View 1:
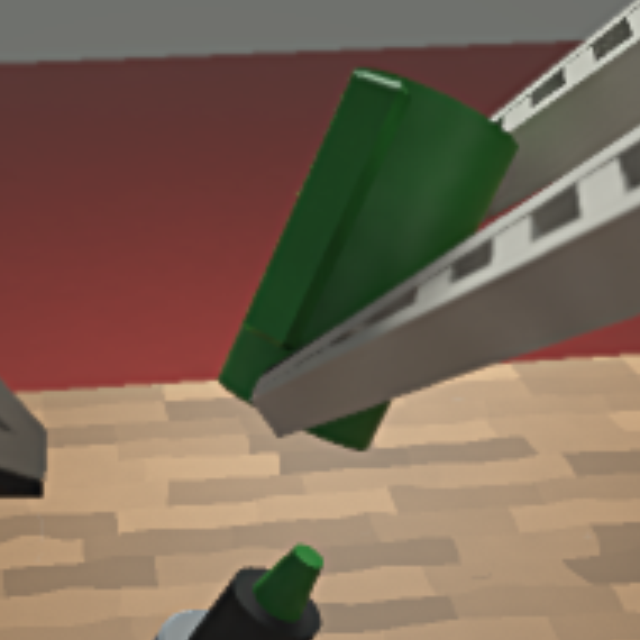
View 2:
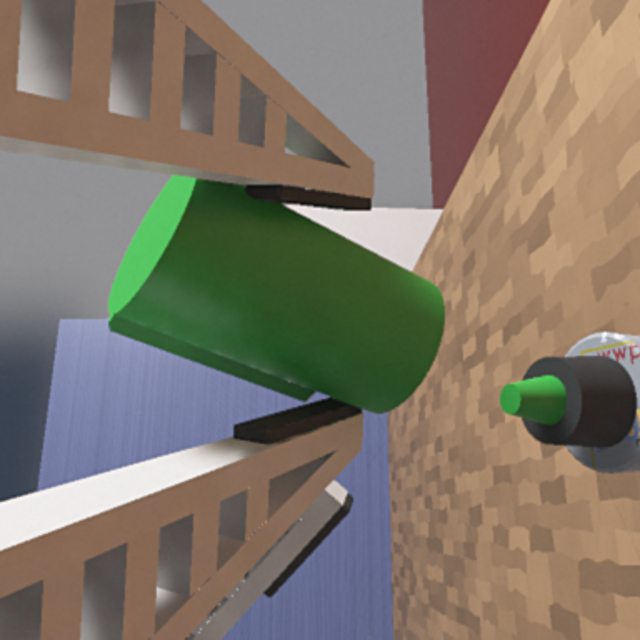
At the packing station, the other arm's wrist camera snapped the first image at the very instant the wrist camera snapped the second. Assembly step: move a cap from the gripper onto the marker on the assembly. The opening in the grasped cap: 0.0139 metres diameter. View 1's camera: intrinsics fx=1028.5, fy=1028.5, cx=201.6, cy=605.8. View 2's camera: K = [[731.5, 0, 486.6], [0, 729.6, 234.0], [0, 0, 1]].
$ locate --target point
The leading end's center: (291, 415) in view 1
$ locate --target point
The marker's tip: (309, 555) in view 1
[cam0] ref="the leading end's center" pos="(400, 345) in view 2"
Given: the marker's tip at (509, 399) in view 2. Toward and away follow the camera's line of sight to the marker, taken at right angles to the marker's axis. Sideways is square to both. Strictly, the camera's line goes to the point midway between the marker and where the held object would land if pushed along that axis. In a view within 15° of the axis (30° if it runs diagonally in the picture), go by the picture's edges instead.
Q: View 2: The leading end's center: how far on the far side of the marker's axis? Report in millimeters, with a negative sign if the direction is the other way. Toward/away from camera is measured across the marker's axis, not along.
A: 8.6

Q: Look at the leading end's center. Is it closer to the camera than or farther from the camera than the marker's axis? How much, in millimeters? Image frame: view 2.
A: 8.6 mm farther
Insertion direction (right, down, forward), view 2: [0.74, 0.16, 0.65]
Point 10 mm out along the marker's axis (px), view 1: (356, 486)
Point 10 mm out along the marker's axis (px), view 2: (448, 397)
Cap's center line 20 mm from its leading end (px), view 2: (260, 282)
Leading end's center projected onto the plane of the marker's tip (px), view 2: (468, 351)
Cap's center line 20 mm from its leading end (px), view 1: (376, 235)
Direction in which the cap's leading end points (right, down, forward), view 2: [0.73, 0.44, 0.53]

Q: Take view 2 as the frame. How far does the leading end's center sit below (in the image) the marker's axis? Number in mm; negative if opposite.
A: -5.9

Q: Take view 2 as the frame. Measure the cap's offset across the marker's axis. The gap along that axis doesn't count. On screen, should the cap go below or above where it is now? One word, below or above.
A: below
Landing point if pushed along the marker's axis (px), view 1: (243, 495)
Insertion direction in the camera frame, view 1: [-0.44, 0.70, 0.55]

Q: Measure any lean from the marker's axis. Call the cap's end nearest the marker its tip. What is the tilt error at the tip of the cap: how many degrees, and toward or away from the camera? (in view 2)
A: 3° toward the camera

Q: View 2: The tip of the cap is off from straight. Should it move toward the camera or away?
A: away
